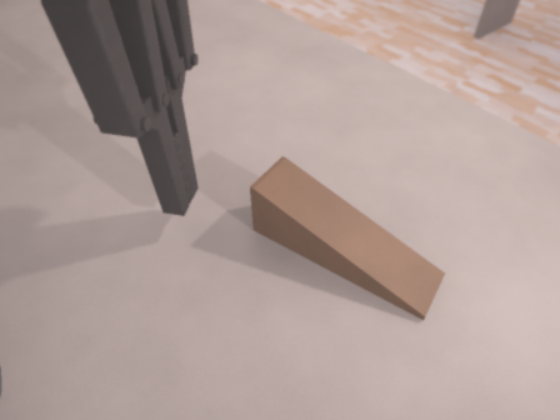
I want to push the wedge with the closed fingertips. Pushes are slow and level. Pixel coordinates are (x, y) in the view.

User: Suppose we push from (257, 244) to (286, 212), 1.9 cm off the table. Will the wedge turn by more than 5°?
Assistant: Yes
